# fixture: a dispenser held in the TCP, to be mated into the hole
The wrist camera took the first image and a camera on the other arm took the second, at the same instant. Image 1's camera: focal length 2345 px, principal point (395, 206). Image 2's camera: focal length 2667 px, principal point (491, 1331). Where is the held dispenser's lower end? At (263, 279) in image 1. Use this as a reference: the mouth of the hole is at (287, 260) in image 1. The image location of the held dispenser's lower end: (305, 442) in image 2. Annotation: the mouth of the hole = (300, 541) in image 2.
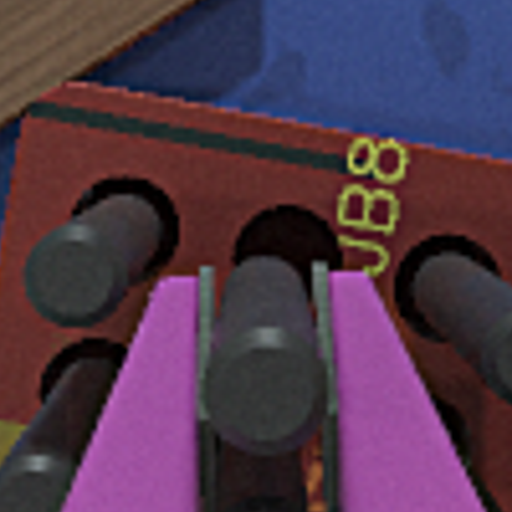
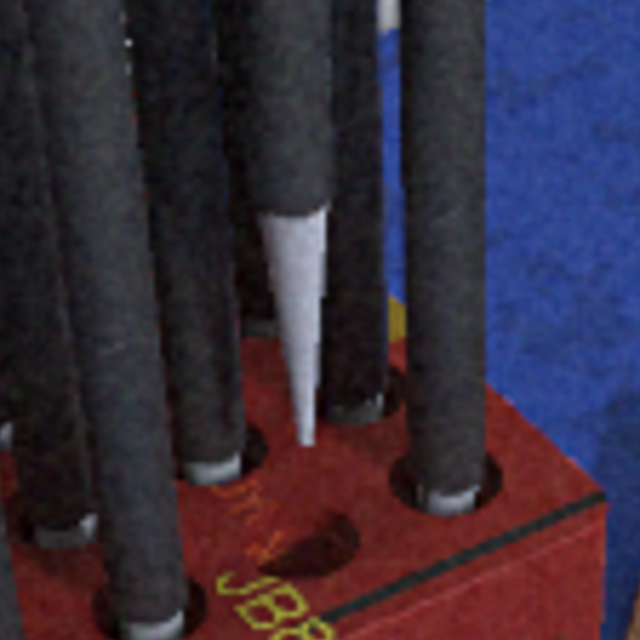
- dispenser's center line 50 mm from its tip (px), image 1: (264, 324)
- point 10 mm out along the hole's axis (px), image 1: (288, 266)
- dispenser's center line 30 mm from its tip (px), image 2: (289, 141)
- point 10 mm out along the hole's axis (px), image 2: (295, 454)
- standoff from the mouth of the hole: 9.2 mm
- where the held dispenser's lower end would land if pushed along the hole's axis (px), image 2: (310, 523)
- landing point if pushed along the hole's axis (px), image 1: (262, 273)
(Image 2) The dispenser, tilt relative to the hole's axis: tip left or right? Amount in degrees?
0°
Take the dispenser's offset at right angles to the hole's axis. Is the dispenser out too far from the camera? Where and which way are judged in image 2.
Yes
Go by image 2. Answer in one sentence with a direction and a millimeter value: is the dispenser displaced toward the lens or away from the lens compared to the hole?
It is displaced 2.6 mm away from the lens.
